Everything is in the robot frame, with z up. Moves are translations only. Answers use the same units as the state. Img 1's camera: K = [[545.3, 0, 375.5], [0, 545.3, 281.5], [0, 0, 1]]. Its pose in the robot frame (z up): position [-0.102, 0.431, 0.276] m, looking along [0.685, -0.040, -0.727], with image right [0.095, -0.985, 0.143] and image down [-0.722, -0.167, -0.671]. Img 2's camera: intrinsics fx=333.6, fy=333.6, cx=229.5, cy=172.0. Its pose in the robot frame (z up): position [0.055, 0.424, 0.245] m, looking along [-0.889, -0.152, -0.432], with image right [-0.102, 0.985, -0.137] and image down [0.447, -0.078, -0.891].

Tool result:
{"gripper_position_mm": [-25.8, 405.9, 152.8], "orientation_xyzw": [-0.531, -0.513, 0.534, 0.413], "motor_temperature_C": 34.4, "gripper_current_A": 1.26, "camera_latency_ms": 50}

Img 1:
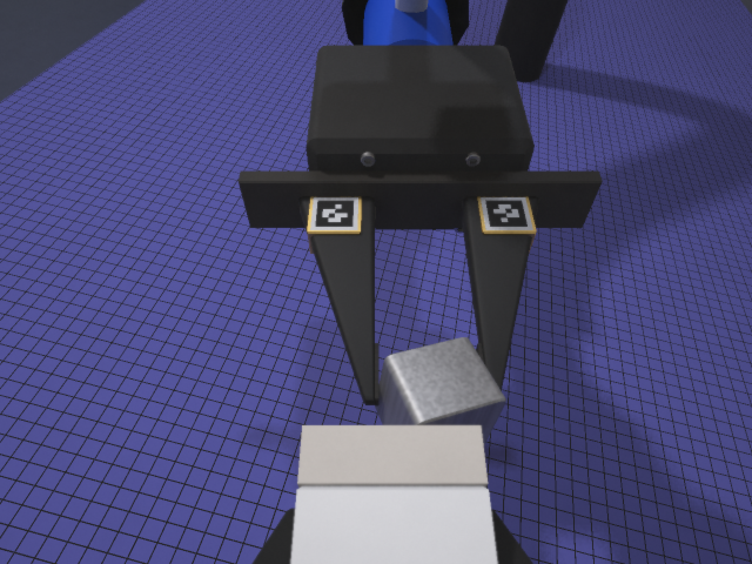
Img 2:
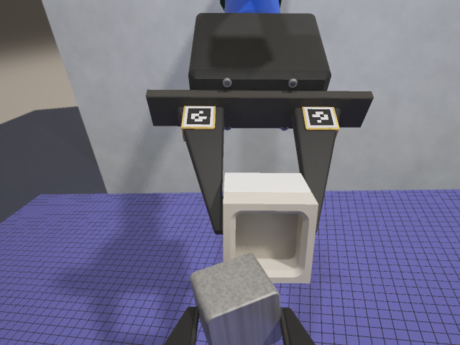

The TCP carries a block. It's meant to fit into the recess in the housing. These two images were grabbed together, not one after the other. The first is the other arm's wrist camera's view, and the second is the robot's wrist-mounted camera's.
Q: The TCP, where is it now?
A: [-25.8, 405.9, 152.8]
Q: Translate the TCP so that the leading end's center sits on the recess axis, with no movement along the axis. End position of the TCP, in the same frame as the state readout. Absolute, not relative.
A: [-28.8, 423.5, 162.4]
